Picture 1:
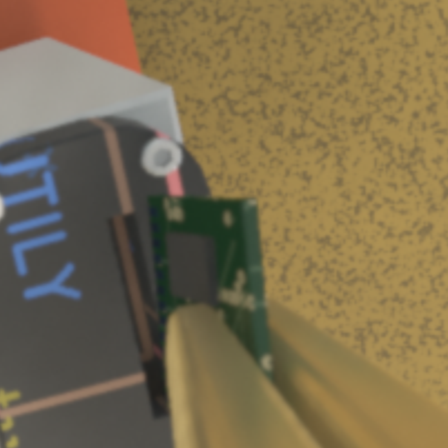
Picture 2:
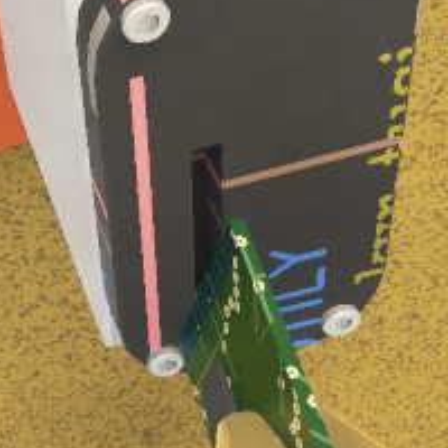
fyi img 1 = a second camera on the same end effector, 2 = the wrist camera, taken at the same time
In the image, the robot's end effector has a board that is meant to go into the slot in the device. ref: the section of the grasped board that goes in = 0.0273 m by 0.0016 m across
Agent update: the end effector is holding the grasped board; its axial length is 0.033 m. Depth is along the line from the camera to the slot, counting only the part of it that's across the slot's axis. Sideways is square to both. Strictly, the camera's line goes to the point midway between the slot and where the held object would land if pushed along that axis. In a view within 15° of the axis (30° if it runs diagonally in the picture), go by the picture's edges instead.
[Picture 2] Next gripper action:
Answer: Tilt the board's back end 4° right and 12° closer to the camera, pivoting on its leading end. Turn it 10° counterclockwise, as seen from its back end. Move the board 2.5 mm right and 2.8 mm closer to the camera. Then slide it straight in.
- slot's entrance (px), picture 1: [144, 317]
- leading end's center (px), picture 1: [162, 300]
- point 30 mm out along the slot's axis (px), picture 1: [235, 405]
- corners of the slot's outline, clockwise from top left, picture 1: [108, 219], [134, 211], [180, 411], [154, 418]
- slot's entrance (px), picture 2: [208, 238]
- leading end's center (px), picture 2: [206, 284]
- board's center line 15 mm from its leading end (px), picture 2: [245, 390]
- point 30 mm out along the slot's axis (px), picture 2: [300, 427]
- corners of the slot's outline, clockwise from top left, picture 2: [191, 152], [222, 144], [223, 313], [196, 319]
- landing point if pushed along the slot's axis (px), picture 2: [195, 260]
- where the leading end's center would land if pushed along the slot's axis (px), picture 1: [151, 291]
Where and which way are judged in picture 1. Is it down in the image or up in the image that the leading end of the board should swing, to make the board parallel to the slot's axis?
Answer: up
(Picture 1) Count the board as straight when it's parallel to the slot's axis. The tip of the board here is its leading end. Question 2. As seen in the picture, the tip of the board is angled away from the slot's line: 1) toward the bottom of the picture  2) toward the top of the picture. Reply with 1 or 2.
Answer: 1
